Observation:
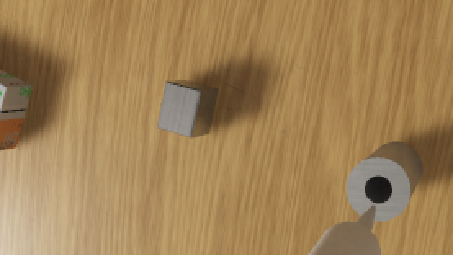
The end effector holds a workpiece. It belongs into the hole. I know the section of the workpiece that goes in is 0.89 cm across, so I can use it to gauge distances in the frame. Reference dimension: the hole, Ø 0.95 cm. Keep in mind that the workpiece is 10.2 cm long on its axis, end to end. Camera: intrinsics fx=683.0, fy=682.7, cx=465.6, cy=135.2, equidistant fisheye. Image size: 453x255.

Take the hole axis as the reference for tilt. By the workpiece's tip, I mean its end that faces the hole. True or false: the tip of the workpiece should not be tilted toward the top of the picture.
True
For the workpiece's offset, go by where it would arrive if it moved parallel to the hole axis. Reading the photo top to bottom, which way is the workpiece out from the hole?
Toward the bottom
